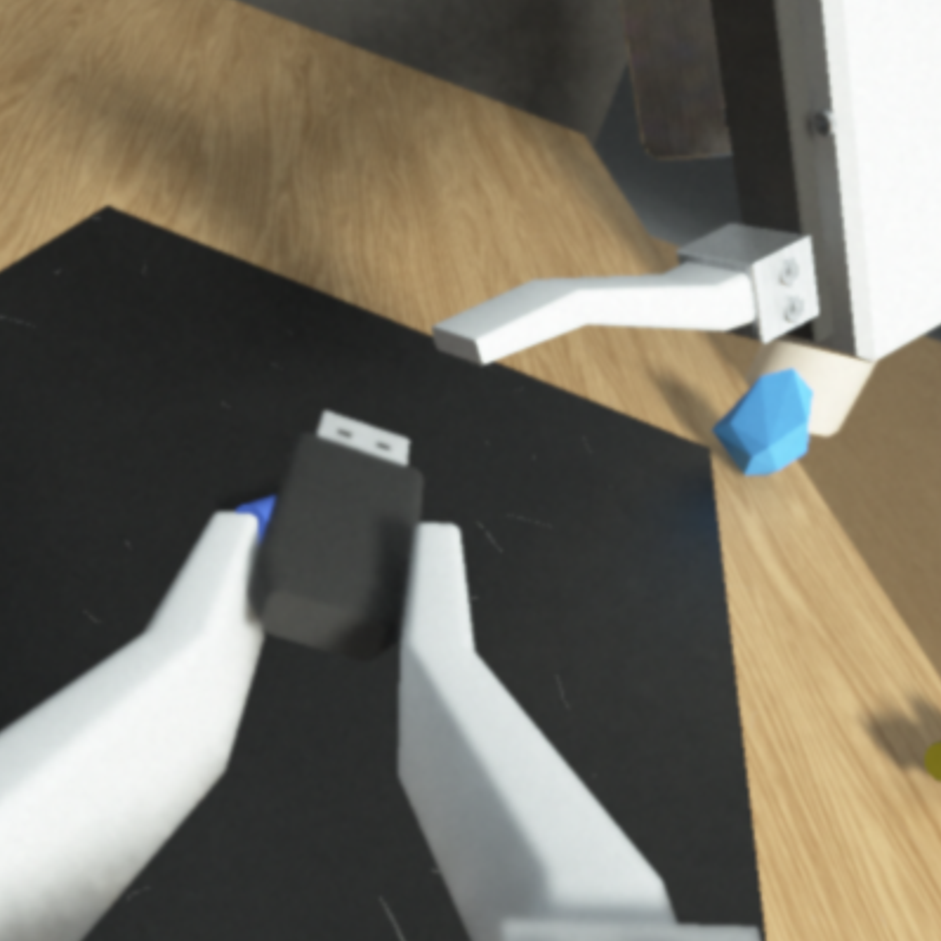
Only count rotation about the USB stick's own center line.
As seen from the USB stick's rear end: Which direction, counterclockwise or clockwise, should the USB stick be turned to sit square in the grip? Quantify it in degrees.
Counterclockwise, 17°
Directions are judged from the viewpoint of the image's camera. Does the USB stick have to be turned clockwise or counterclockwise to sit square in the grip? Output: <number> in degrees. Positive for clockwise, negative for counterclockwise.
-17
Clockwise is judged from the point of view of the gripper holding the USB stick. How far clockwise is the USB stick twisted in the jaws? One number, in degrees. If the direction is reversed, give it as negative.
+17
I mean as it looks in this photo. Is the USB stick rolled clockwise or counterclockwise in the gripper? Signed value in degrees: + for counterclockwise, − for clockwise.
-17
